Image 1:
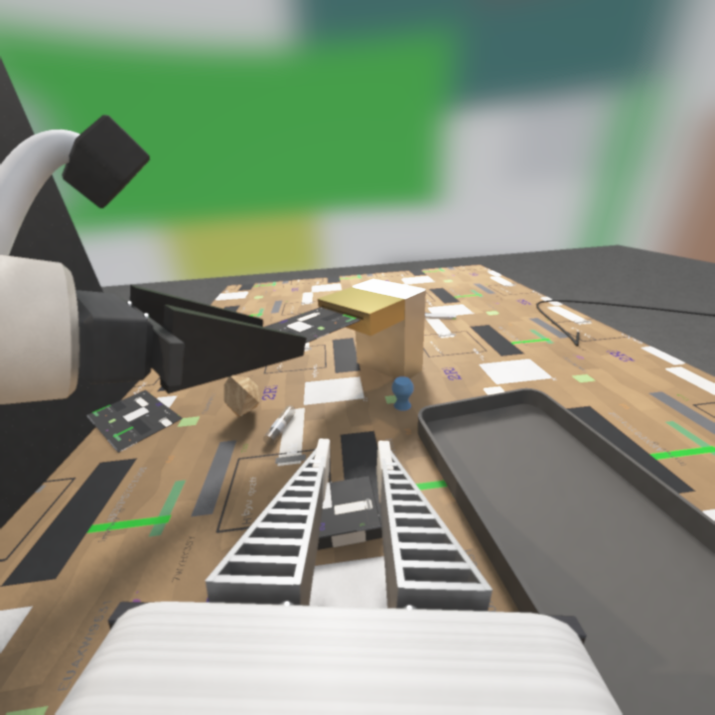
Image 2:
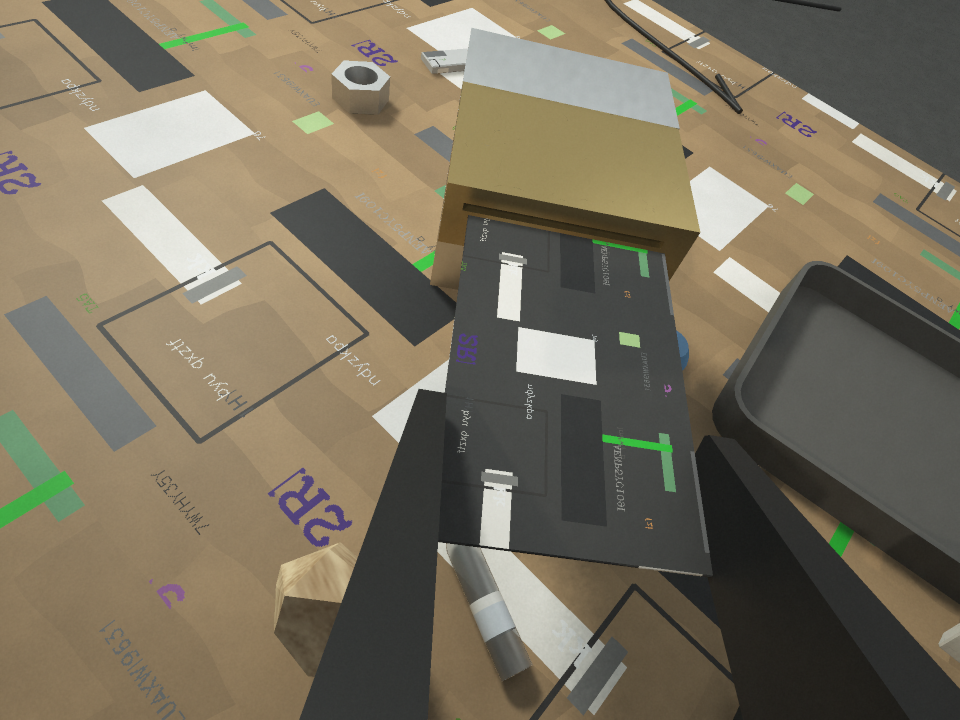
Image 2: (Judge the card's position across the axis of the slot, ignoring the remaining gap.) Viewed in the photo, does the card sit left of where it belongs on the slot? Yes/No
No
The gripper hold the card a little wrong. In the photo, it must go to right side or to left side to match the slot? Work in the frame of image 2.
Left side
